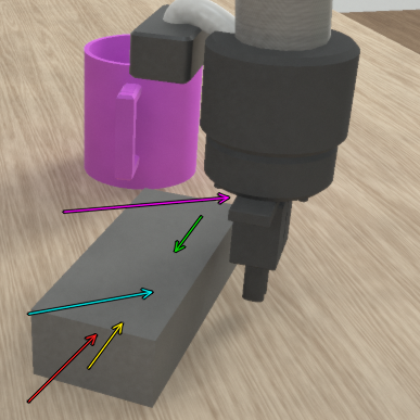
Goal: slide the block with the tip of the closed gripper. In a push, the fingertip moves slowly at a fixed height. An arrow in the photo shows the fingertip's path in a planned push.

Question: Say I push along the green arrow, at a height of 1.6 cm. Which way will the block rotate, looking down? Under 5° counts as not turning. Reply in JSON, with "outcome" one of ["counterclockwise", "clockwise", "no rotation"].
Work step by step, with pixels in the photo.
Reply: The push goes from [201, 216] to [175, 251].
In the photo, it goes mostly down.
The center of mass is at [148, 282]. Projected to the push's height, it's at [147, 286].
The push's line passes through the center of mass.
Pushing down, through the center of mass, slides it with almost no turn.
Answer: {"outcome": "no rotation"}
